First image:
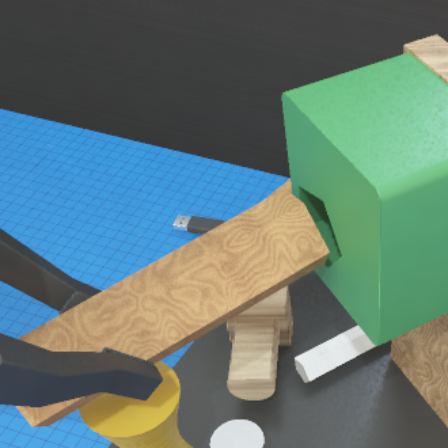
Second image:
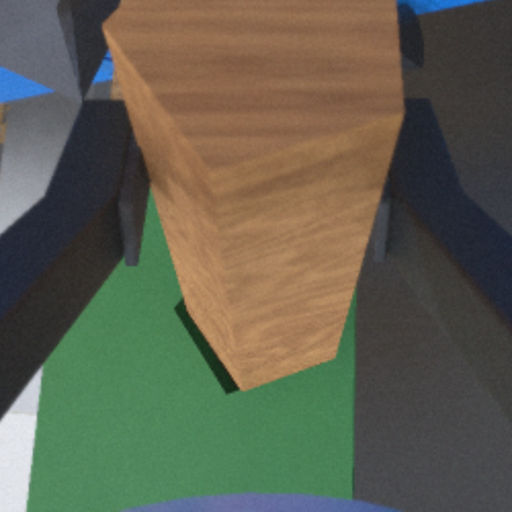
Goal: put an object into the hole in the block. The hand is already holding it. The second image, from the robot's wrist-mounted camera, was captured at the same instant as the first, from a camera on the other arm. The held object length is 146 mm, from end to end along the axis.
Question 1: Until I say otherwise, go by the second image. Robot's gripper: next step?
Tilt the object's rear end 11 deg down in the image, pivoting on its tip. Turn it 2 deg clockwise, as seen from its rear end. Move the object 0.32 cm left. Then slide it straight in.
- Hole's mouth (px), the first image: (318,228)
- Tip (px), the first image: (308,227)
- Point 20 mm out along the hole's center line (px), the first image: (280,243)
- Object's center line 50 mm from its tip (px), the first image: (214,281)
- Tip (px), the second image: (268,310)
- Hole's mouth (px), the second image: (256,310)
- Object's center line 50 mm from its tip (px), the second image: (268,252)
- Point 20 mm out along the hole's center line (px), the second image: (254,306)
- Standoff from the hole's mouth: 0.37 cm
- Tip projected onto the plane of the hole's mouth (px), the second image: (268,311)
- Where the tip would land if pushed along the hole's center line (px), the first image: (315,224)
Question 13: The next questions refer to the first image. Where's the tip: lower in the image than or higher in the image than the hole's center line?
Higher
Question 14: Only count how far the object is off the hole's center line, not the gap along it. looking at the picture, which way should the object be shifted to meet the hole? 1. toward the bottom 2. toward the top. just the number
1
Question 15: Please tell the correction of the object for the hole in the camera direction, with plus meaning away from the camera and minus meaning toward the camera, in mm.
-2.3 mm
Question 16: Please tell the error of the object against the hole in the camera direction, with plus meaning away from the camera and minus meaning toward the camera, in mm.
+2.3 mm
